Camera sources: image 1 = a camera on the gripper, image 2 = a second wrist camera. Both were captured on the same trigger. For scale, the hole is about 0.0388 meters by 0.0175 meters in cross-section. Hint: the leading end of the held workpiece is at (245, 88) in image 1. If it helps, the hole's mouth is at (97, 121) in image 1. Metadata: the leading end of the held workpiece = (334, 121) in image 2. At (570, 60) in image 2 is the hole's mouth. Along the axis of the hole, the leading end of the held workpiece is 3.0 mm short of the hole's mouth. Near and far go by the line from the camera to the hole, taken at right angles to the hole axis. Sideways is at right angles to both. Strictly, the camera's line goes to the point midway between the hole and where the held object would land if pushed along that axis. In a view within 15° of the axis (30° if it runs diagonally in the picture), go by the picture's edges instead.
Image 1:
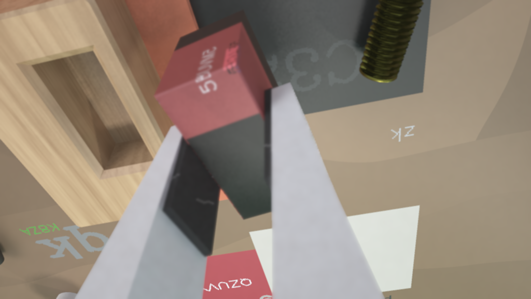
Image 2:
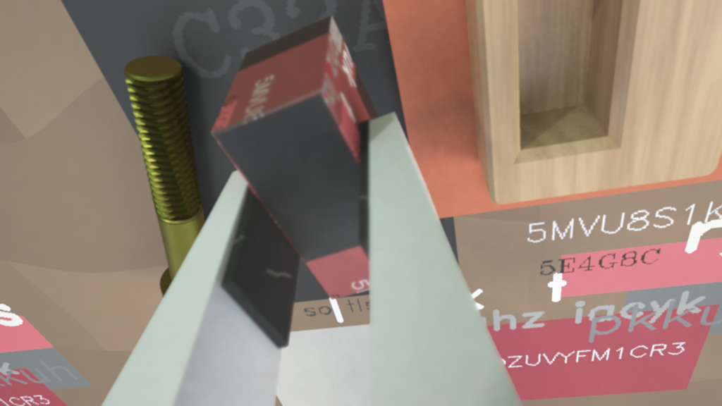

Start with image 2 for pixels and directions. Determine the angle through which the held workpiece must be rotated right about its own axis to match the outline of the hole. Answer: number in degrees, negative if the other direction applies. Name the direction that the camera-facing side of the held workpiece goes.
11
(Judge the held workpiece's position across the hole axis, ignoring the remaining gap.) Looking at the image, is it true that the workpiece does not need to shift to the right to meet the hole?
No
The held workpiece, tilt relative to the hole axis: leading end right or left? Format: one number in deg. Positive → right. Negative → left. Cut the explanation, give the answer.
-2
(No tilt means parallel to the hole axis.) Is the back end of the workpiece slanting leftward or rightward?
It slants rightward.
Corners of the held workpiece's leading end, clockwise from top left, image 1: (180, 36), (243, 8), (299, 131), (247, 148)
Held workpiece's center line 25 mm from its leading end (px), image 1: (240, 148)
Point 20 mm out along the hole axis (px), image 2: (610, 115)
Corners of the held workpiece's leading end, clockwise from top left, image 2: (246, 51), (331, 14), (407, 179), (337, 203)
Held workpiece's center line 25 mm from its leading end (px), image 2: (328, 204)
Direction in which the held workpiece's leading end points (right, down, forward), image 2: [0.00, -0.63, 0.77]
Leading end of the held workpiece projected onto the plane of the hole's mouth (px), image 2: (335, 114)
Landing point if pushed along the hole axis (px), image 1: (245, 82)
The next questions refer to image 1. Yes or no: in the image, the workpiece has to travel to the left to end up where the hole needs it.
Yes
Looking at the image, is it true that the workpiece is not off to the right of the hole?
No
